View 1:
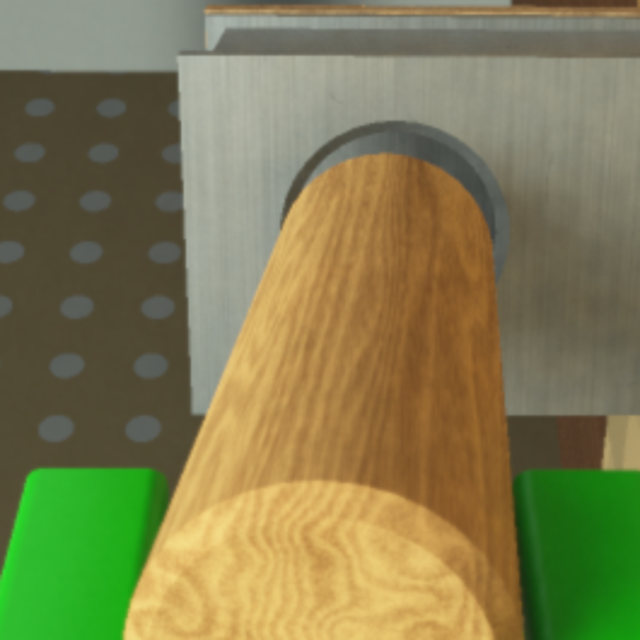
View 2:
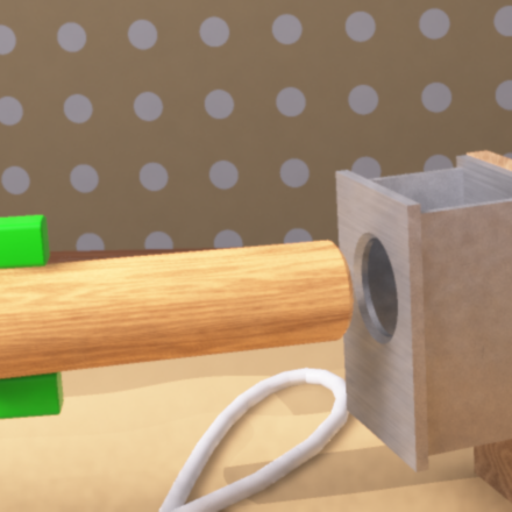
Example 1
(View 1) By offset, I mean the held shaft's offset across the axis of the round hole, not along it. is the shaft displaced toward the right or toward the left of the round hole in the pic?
toward the left
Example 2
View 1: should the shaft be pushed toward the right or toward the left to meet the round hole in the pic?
toward the right
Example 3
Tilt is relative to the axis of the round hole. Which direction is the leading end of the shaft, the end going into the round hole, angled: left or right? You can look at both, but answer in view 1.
right
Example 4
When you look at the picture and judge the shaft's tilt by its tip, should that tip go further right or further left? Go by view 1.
The tip should go further left.
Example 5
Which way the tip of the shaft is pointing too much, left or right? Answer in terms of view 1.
It points too much to the right.
